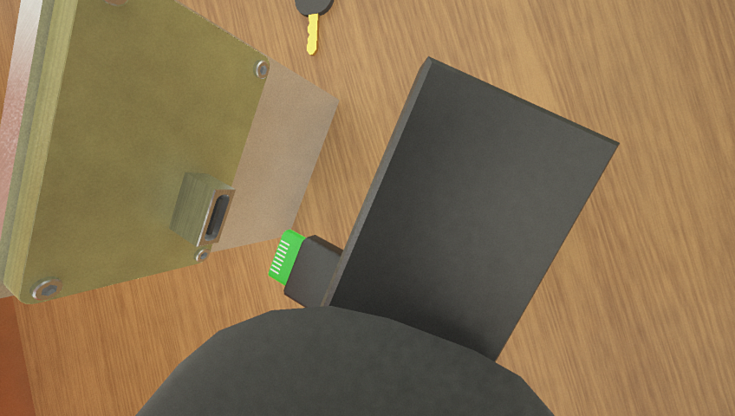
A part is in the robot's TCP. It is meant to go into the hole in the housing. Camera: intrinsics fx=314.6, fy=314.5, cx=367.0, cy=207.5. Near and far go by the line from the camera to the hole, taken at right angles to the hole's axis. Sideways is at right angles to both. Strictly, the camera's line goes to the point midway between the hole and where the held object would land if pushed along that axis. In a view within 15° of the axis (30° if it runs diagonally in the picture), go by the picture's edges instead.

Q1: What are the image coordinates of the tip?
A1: [279, 252]

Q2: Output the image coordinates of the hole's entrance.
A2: [217, 217]

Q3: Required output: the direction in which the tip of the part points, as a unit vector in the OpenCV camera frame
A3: [-0.87, -0.42, 0.27]

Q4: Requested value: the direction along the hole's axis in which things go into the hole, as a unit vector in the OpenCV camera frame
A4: [-0.85, -0.42, 0.31]

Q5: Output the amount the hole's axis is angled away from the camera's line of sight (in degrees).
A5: 51 degrees

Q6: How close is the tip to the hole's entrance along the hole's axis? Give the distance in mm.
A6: 29 mm

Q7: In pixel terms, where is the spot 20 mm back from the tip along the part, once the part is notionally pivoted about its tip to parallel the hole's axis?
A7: [324, 280]

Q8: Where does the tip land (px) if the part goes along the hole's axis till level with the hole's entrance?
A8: [222, 217]

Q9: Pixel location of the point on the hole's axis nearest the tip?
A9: [275, 253]

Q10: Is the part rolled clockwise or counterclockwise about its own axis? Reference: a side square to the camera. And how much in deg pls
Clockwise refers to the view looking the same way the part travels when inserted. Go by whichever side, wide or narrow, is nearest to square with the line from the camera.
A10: Counterclockwise, 27 degrees

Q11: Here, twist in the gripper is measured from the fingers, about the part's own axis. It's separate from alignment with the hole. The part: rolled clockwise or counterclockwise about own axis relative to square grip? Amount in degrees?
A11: 0 degrees

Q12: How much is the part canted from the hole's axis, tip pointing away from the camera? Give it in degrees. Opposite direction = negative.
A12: -2

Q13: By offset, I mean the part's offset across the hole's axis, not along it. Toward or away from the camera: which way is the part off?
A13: Away from the camera

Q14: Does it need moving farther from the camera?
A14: No.

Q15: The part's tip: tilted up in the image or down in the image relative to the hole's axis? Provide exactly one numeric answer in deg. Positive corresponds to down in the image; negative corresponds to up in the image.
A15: 1
